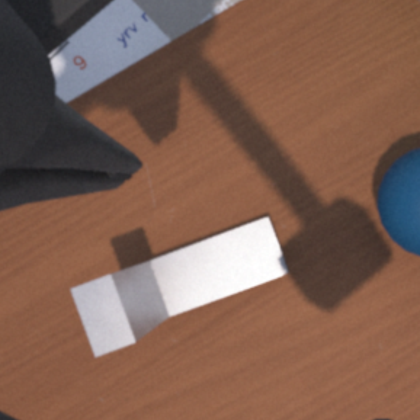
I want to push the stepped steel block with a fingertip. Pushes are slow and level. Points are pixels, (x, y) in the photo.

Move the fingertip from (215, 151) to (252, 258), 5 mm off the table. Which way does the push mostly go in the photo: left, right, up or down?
down

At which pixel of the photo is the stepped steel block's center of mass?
(162, 288)

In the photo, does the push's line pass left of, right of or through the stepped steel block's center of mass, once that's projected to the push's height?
Right of it

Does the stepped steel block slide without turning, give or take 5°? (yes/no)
no
